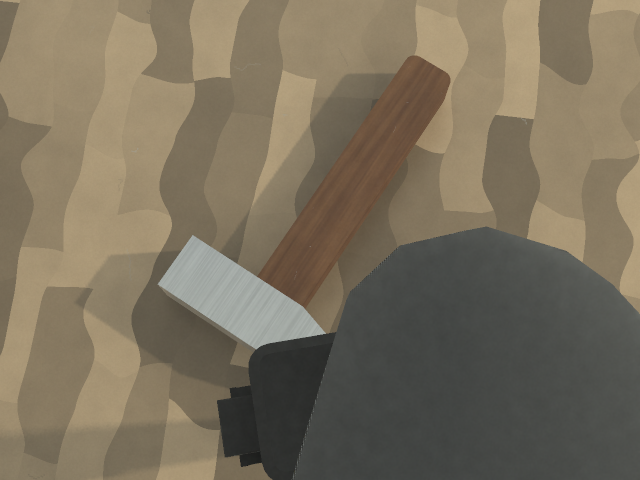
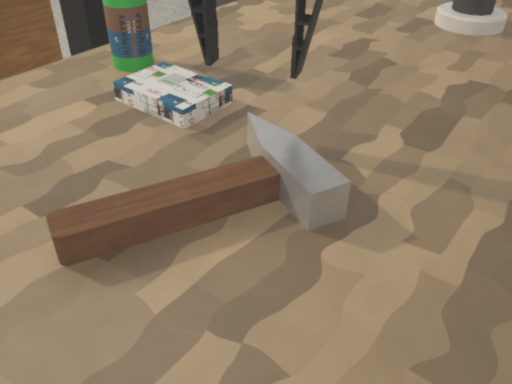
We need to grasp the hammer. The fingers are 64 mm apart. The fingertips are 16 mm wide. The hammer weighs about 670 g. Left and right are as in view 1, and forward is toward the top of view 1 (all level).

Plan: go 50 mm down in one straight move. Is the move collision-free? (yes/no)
yes
